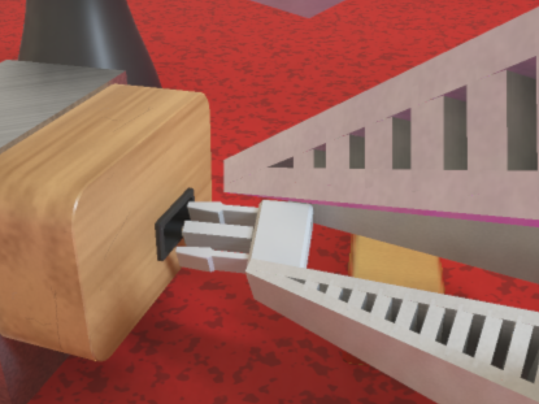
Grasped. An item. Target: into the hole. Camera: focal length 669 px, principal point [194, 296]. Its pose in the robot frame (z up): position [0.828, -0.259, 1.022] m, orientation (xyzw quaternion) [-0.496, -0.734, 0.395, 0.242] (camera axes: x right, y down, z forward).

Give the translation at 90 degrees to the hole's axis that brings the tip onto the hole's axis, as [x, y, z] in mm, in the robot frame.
[-0.1, 0.0, 2.9]

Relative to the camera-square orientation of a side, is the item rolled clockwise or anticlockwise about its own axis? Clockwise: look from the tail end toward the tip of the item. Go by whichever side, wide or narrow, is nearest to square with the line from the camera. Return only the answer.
Clockwise

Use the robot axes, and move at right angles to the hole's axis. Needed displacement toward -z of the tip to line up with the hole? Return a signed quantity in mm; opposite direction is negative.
-2.9

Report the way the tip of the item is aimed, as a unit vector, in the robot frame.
[0.15, -0.99, 0.00]

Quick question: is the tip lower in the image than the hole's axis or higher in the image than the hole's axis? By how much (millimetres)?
Lower, 2.5 mm

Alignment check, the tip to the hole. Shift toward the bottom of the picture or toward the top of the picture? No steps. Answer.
Up

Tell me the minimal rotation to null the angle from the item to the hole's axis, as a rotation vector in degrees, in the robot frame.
[0, 0, -8]

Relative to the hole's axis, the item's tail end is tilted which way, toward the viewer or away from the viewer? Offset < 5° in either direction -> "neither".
Away

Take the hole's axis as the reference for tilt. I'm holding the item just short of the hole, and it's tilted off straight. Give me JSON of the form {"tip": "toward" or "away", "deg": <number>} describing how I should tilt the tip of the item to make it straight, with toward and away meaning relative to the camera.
{"tip": "away", "deg": 7.2}

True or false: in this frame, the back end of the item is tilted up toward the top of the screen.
True

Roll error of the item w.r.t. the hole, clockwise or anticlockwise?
Anticlockwise

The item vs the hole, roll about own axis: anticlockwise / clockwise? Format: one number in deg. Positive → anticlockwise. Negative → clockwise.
26.3

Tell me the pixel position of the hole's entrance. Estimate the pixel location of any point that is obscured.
[179, 224]

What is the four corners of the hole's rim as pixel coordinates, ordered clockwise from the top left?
[192, 195], [193, 221], [165, 254], [163, 226]

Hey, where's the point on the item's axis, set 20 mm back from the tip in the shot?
[252, 240]

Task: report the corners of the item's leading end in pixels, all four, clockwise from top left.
[188, 201], [192, 217], [180, 266], [175, 251]

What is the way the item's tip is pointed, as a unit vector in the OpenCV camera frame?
[-0.97, -0.12, 0.23]

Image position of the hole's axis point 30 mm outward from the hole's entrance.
[279, 241]

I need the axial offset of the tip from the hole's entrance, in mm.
1.6 mm

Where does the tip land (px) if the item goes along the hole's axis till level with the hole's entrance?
[179, 233]
